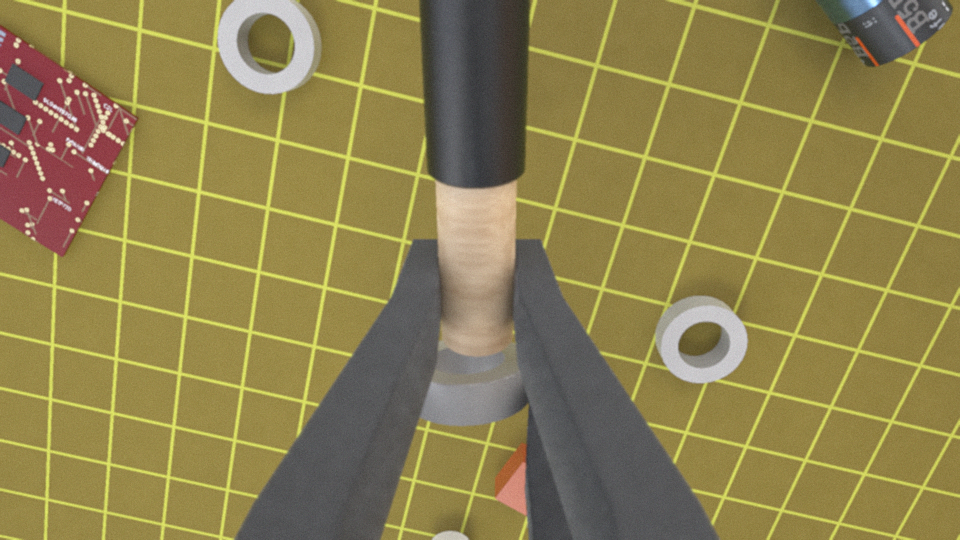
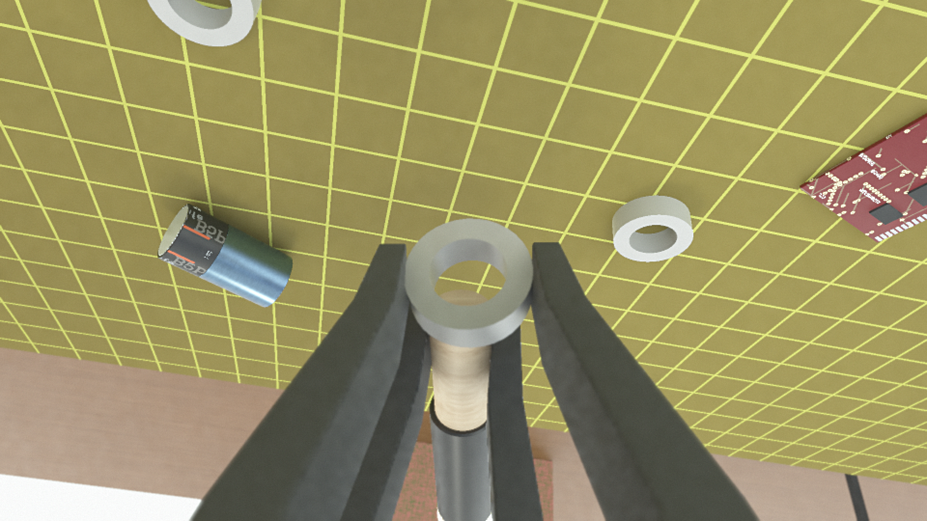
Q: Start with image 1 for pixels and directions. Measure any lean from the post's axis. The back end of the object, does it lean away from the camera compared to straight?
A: No
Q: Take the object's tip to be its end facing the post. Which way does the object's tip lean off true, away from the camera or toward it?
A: Away
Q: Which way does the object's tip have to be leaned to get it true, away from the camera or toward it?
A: Toward
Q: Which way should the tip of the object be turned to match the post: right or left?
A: Right
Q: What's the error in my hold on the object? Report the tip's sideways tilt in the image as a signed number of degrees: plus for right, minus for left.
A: -2.2°
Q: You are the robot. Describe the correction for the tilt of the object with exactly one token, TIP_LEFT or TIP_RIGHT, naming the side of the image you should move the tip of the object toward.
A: TIP_RIGHT
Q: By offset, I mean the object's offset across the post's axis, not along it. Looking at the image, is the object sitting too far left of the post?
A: Yes
